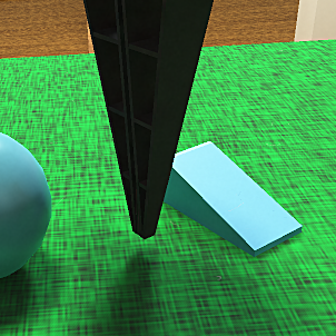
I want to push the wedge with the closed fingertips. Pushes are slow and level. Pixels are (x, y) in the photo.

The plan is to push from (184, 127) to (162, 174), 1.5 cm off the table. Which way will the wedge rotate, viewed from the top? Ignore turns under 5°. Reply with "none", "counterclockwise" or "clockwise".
counterclockwise

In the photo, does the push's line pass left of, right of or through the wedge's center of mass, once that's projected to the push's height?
Left of it

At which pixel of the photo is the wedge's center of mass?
(217, 194)

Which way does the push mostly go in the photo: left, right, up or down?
down
